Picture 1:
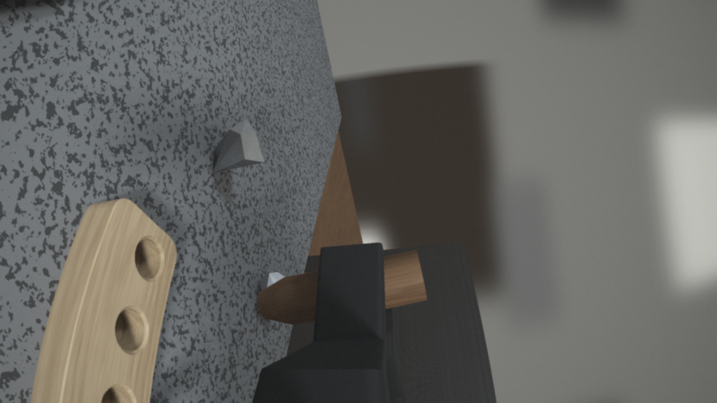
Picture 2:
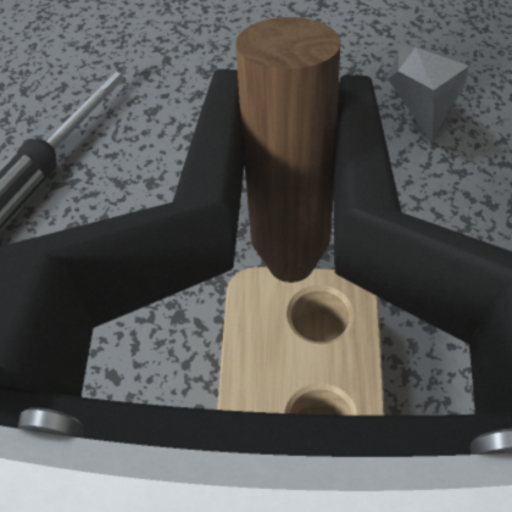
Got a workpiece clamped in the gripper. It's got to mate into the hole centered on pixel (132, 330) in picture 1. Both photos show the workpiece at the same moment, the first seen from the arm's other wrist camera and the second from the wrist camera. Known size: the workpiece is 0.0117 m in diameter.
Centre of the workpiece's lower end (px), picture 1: (263, 304)
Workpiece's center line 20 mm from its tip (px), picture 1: (341, 291)
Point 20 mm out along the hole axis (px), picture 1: (178, 335)
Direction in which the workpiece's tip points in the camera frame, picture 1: [-0.97, 0.23, 0.11]
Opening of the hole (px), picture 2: (321, 417)
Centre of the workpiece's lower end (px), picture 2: (291, 264)
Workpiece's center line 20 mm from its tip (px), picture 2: (289, 166)
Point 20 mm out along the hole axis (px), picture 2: (328, 384)
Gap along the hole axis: 5.14 cm
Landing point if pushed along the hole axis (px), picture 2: (283, 386)
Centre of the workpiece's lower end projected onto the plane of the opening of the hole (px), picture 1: (120, 300)

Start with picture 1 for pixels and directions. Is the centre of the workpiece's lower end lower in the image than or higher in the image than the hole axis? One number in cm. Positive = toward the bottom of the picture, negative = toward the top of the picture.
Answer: -0.91

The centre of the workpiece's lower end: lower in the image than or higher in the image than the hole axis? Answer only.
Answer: Higher

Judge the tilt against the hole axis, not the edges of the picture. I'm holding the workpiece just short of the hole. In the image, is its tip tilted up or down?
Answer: Down

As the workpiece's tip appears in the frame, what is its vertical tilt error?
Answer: Tip tilted down

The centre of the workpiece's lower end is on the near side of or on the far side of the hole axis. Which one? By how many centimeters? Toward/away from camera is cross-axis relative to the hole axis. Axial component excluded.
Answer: Near side, 0.60 cm

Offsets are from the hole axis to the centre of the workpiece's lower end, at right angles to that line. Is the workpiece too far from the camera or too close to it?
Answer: Too close to the camera, by 6.0 mm.

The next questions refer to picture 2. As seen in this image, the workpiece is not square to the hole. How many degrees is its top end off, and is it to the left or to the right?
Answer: 3 degrees, to the left

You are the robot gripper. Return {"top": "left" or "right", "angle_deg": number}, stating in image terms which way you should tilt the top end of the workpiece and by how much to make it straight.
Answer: {"top": "right", "angle_deg": 3}

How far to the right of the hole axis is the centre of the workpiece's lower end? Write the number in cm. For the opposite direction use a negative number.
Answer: -0.92

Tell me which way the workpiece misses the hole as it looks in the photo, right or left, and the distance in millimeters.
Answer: Left, 9.2 millimeters

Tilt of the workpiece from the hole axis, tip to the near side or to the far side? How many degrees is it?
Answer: Near side, 6°

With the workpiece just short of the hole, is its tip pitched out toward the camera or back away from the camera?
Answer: Out toward the camera
